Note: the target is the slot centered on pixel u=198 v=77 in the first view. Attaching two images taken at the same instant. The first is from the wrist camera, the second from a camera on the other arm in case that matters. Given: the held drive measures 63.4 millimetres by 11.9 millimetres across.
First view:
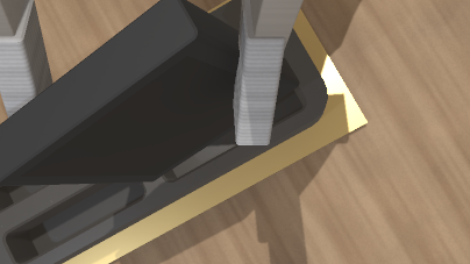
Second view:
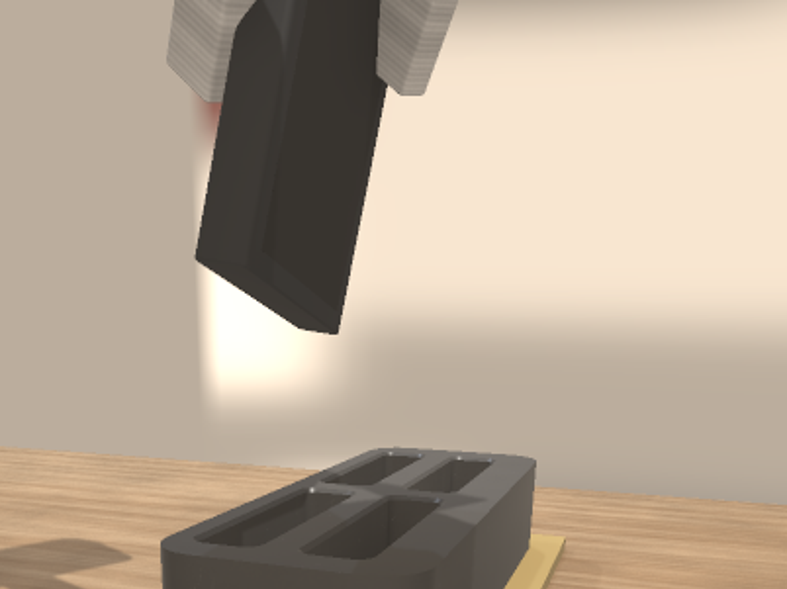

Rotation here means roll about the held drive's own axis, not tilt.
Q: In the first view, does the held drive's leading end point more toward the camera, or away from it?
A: Away
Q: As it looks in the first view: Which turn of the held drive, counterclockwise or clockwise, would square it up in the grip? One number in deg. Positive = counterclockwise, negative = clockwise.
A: -30
